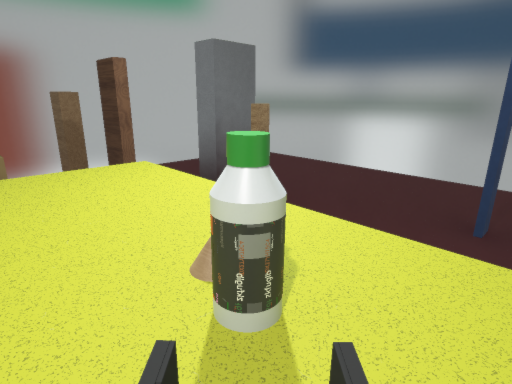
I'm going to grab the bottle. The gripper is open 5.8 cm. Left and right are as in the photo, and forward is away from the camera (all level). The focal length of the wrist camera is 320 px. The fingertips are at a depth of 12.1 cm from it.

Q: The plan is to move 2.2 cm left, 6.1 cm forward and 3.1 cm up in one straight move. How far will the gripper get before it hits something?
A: All the way

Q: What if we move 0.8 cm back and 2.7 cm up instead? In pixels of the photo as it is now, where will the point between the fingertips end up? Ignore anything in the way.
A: (254, 315)

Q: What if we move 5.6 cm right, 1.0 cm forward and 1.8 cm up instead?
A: (396, 308)

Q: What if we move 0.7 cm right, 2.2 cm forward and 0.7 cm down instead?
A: (269, 337)

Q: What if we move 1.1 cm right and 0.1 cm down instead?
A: (282, 365)
